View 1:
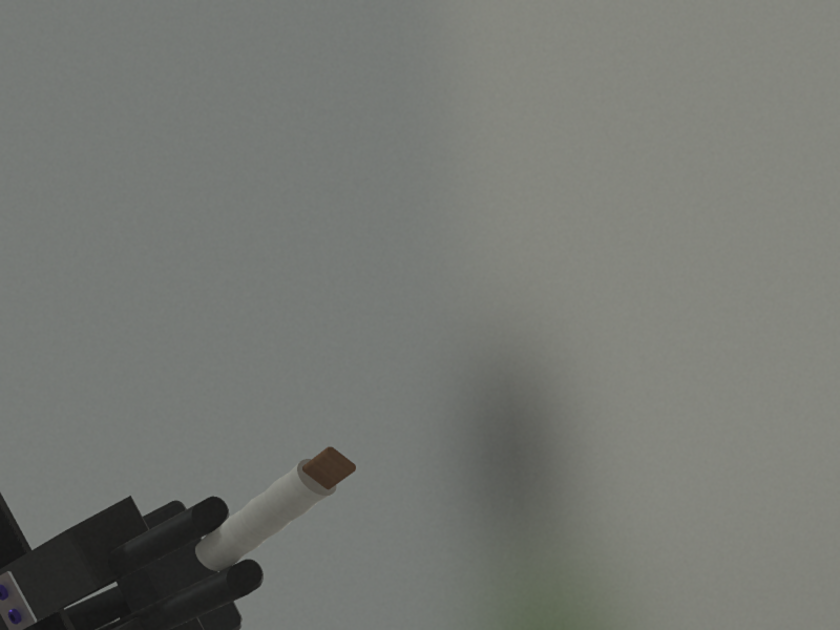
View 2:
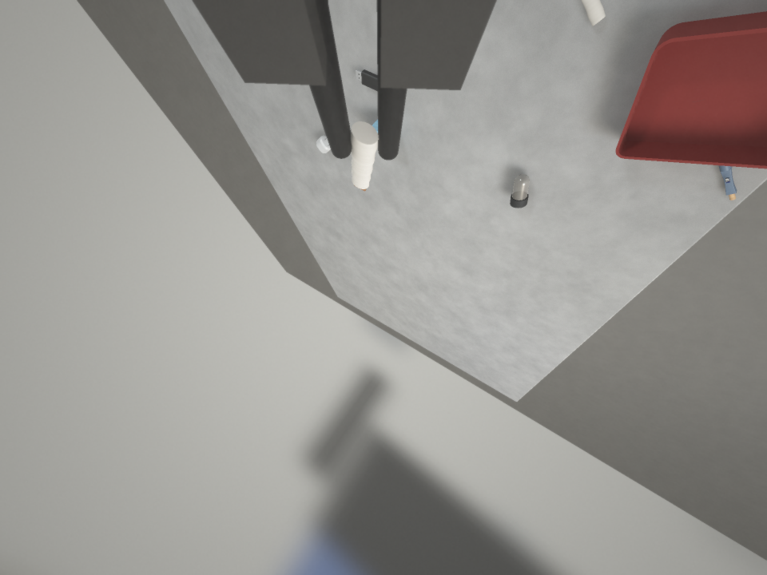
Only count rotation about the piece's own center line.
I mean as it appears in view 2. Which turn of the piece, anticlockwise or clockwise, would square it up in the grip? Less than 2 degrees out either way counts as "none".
anticlockwise
